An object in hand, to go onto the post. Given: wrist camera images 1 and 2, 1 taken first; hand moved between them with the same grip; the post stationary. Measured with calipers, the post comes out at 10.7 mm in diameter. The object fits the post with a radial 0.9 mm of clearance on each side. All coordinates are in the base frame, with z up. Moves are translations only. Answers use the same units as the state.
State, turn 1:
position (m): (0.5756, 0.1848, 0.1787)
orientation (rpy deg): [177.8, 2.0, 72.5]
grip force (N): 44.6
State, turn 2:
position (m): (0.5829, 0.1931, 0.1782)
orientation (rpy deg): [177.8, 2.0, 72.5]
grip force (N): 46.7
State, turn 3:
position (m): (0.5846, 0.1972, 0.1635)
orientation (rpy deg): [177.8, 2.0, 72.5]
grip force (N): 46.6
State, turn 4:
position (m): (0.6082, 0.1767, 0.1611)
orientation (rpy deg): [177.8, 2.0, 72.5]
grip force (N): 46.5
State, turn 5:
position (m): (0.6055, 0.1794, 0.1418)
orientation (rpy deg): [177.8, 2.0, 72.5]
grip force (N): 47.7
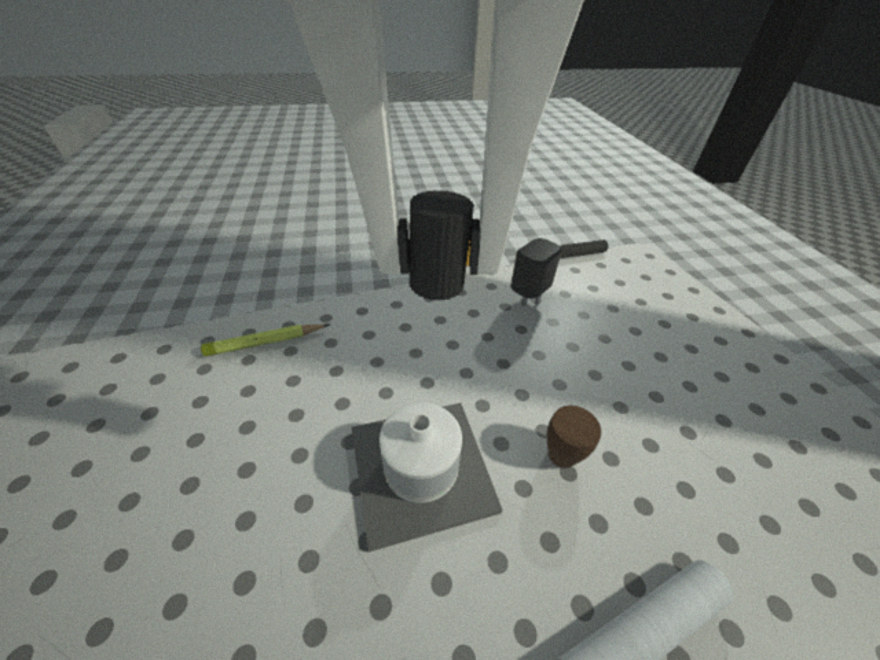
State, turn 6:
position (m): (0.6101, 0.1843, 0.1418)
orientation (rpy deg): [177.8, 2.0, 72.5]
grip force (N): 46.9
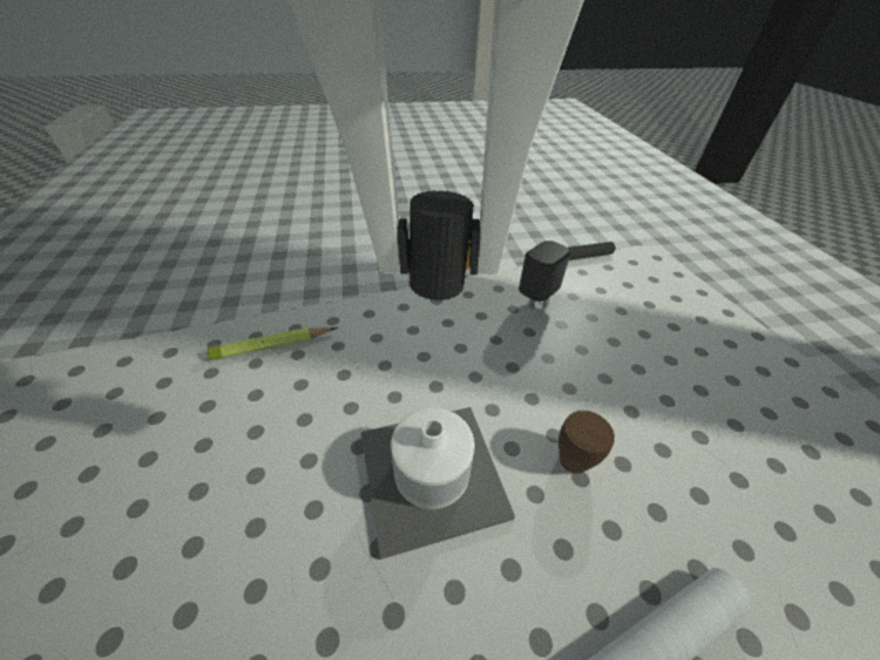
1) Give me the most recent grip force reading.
46.9 N

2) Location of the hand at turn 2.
(0.5829, 0.1931, 0.1782)
